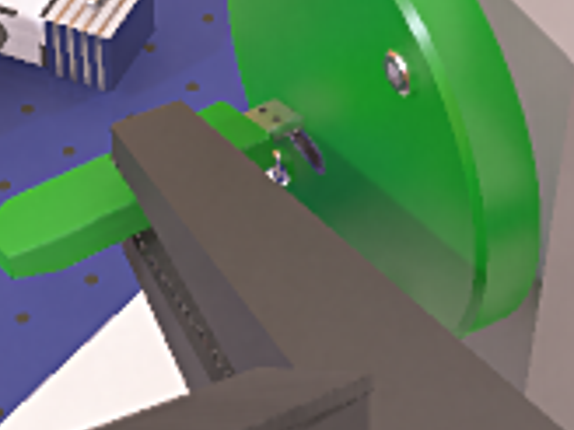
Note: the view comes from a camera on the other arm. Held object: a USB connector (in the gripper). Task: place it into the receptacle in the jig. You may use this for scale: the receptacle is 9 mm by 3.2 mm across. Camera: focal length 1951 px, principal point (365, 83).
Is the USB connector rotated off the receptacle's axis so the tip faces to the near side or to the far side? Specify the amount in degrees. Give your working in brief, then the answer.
If it were straight, the USB connector would be seen about 69° from end-on
It's seen about 66° from end-on
Its tail end leans 69 - 66 = 3° to the near side, so its tip points to the far side
Final answer: 3 deg to the far side
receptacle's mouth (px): (305, 145)
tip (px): (289, 113)
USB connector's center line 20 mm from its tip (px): (173, 168)
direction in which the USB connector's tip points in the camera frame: [0.81, -0.39, 0.45]
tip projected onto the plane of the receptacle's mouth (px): (292, 112)
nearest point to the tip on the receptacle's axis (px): (303, 146)
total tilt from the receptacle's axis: 4 deg
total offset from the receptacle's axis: 5.3 mm
